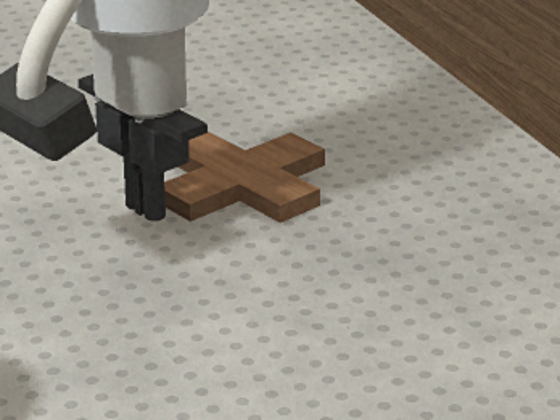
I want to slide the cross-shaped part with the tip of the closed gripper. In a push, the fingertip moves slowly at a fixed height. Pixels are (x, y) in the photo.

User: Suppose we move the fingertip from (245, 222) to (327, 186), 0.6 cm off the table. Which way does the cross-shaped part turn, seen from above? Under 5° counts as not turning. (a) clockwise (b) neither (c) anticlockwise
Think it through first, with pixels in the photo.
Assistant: In the photo, it goes mostly right.
The center of mass is at (242, 175).
The push's line passes below the center of mass.
Pushing right, below the center of mass, turns it counterclockwise.
Answer: c
